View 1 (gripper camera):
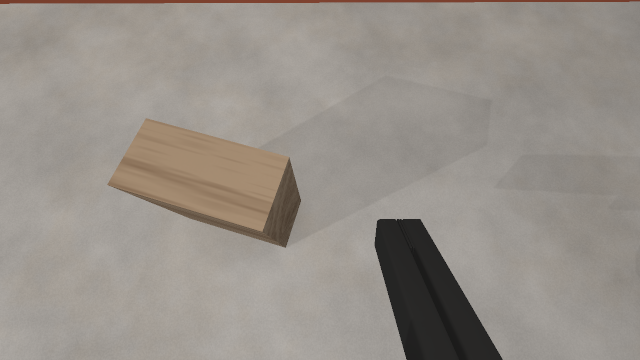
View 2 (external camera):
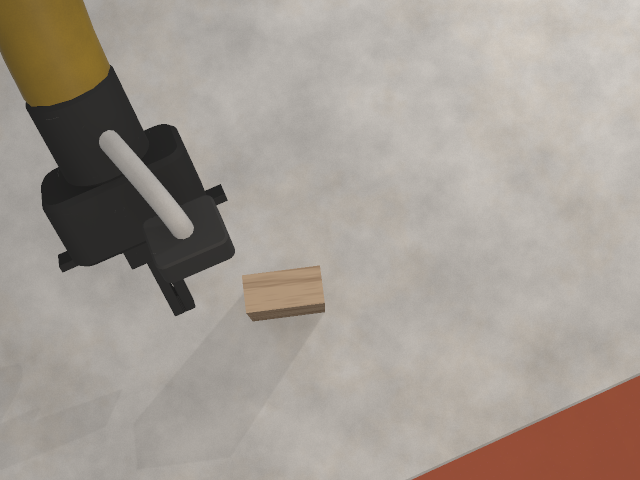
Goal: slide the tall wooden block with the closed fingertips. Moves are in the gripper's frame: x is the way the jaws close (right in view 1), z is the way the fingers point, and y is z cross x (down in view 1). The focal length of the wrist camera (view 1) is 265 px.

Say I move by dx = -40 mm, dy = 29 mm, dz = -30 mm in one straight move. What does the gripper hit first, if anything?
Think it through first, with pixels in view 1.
Path of the gripper's tip: (397, 232) to (293, 358)
Height above the table: 46 mm to 46 mm
Nothing is in the way.
Answer: Nothing

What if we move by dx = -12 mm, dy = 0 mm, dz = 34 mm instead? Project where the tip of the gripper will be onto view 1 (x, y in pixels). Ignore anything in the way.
(355, 191)

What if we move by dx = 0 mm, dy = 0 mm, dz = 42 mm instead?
(376, 183)

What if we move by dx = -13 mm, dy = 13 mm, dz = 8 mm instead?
(358, 244)

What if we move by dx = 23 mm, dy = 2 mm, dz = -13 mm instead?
(470, 258)

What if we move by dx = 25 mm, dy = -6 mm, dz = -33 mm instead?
(524, 292)

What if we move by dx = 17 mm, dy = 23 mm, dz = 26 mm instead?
(411, 236)

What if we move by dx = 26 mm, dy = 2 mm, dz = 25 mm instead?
(436, 203)

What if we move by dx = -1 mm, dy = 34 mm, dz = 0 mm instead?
(386, 293)
